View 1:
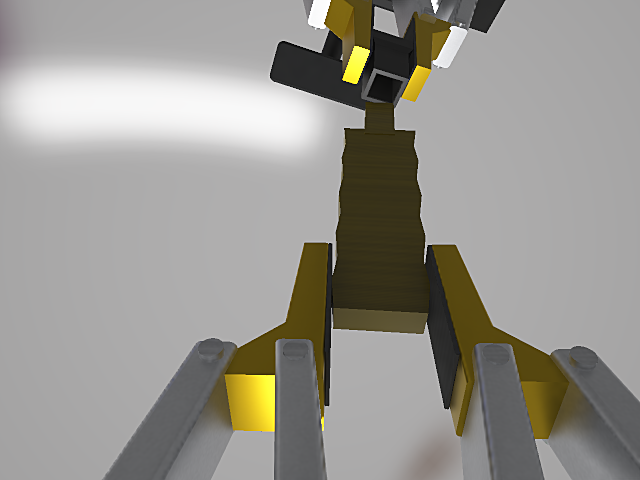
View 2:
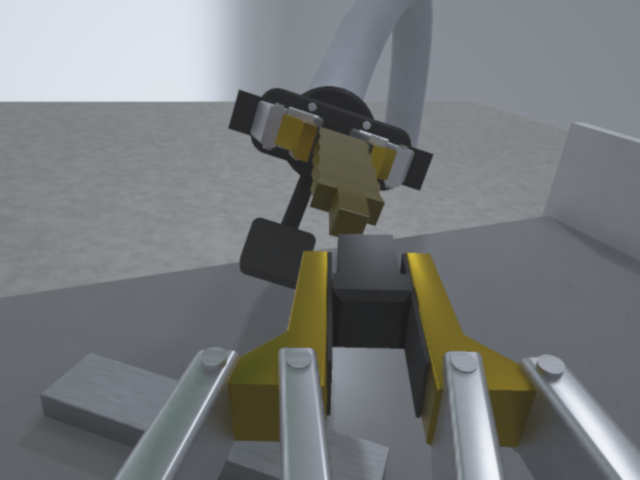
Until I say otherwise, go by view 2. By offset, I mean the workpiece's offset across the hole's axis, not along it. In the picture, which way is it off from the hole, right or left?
left
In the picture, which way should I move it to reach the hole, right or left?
right
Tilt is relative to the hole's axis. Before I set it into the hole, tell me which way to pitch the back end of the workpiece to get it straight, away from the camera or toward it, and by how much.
Toward the camera by 5°
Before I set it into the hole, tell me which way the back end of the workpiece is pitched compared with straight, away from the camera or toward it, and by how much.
Away from the camera by 5°
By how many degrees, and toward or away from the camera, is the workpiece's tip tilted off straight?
5 degrees, toward the camera.
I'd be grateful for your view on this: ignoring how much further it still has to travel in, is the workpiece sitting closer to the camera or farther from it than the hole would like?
farther
